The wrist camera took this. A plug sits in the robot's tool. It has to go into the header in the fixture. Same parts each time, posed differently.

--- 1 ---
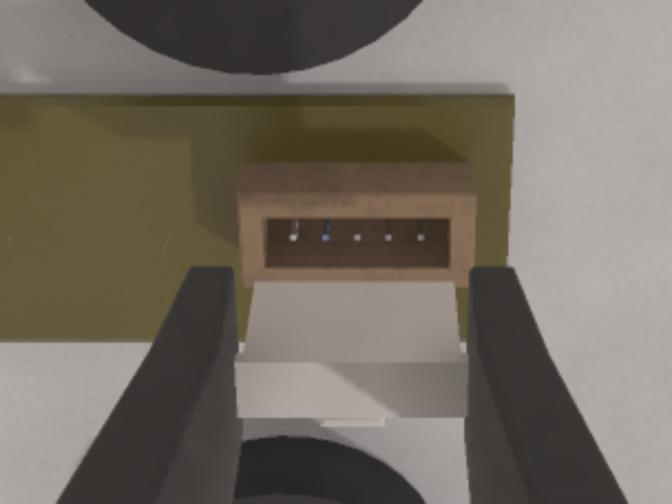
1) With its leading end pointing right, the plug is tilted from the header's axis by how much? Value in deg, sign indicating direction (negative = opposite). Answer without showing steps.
0

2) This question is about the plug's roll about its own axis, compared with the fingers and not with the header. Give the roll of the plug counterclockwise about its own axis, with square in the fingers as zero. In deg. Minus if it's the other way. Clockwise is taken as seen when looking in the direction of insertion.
0

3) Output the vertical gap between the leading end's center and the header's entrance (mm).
17.1

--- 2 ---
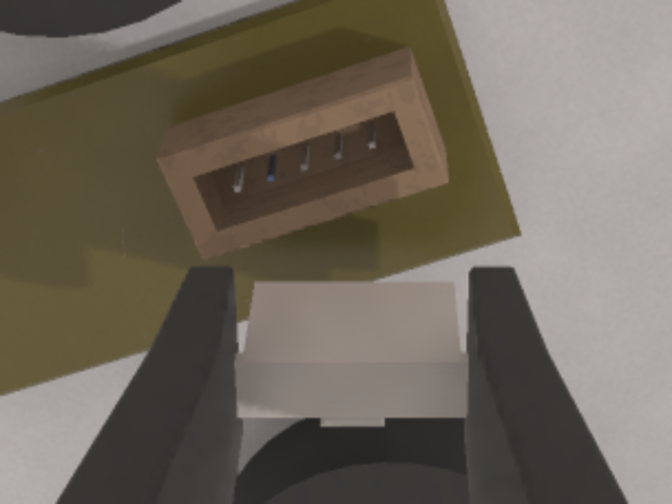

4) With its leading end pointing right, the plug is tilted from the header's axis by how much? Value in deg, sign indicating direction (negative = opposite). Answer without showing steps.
0

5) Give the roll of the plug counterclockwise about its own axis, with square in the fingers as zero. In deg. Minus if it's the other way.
0

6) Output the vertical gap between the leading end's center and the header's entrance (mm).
0.5

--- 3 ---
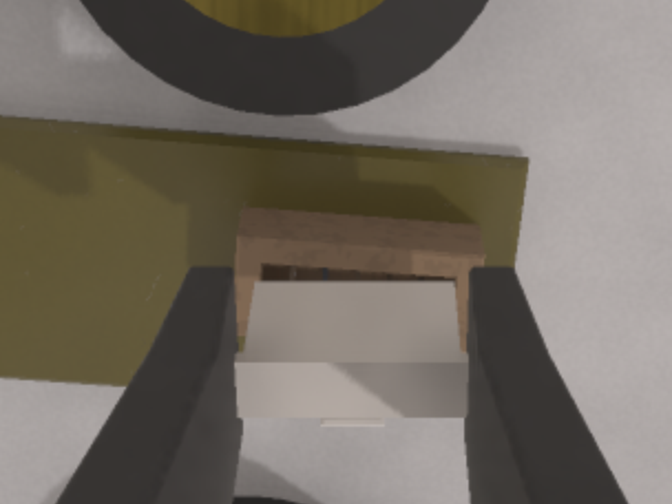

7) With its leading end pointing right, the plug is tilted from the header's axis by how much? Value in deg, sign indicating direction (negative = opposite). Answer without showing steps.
0

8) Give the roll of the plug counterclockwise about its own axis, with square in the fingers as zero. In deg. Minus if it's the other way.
0

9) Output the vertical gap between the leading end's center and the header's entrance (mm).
7.2

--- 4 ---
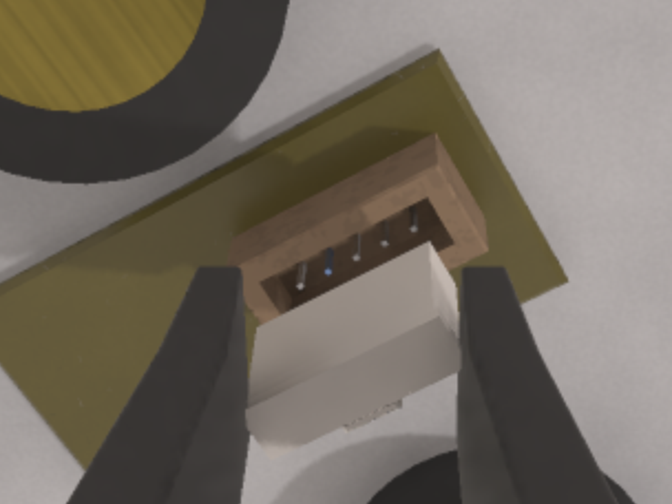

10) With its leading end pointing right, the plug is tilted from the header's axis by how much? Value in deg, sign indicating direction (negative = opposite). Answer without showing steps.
0

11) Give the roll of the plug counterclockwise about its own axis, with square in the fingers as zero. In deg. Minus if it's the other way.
29

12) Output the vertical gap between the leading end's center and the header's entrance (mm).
10.8

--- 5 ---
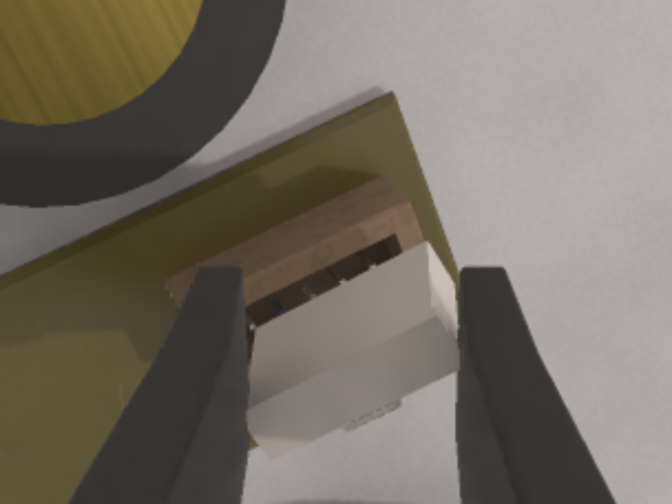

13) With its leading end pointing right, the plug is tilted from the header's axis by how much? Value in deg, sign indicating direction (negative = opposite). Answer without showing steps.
19

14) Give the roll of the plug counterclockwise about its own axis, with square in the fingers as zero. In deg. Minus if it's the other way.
30

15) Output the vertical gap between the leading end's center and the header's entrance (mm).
4.3

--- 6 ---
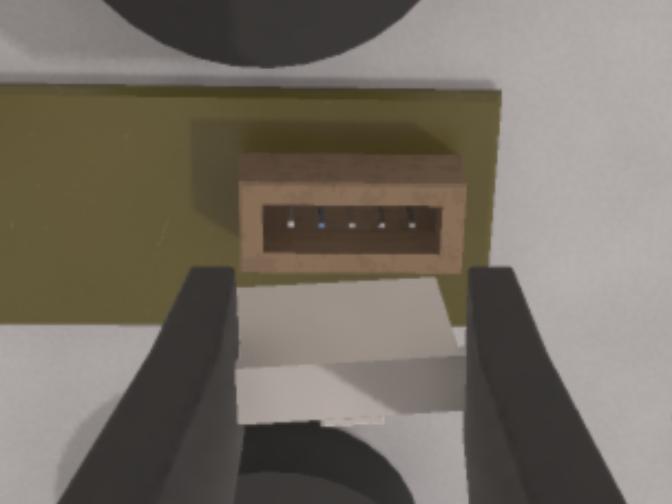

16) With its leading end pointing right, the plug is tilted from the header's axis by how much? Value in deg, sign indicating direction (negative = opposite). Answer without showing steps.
-4

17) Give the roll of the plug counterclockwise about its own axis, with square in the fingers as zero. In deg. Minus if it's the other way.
0

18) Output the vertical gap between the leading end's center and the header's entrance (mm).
26.6
